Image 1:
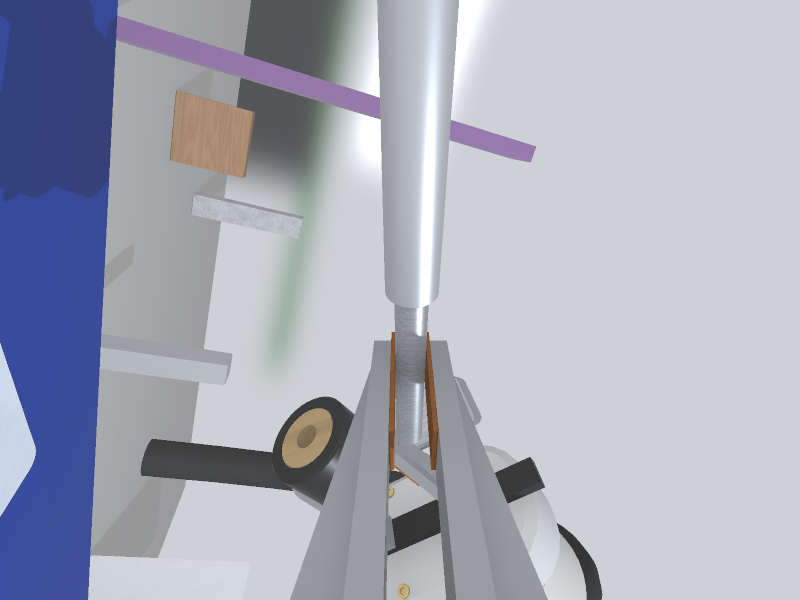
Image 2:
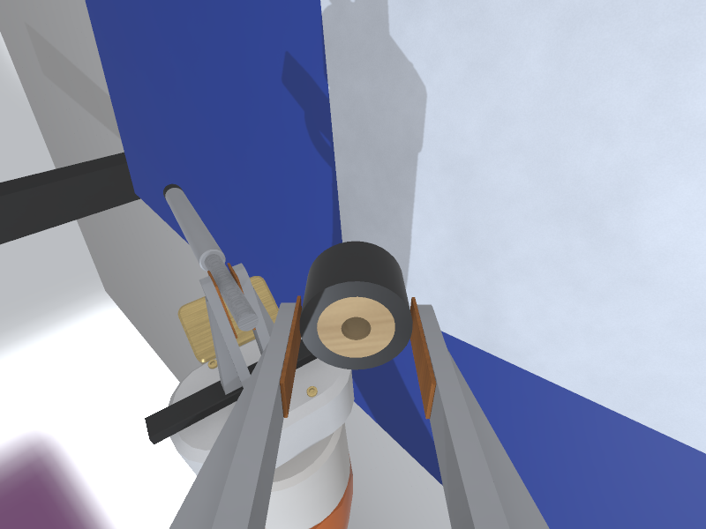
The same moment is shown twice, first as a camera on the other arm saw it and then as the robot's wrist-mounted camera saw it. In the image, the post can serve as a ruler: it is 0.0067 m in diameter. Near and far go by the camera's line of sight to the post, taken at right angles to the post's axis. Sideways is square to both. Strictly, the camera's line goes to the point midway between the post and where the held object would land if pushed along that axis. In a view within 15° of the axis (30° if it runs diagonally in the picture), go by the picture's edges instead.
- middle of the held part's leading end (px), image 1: (306, 436)
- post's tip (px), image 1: (408, 433)
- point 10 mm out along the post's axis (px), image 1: (408, 454)
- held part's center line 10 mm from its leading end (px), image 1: (326, 450)
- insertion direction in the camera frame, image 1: [0.00, -0.78, -0.63]
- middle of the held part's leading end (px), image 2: (355, 282)
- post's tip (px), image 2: (248, 322)
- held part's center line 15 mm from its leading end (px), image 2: (355, 313)
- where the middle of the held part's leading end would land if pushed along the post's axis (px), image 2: (326, 257)
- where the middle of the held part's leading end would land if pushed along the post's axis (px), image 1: (297, 398)
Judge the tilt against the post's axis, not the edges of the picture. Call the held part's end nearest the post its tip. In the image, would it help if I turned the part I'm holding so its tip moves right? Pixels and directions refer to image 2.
No
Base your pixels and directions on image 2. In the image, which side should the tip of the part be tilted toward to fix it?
Left
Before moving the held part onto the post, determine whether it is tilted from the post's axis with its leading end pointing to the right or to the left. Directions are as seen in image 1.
left
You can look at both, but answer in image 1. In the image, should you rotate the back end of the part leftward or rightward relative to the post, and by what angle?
Leftward, 30.7°
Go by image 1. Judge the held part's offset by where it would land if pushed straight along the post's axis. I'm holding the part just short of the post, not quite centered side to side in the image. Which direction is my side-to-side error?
Leftward.
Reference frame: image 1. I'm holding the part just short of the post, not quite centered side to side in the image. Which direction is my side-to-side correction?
Rightward.
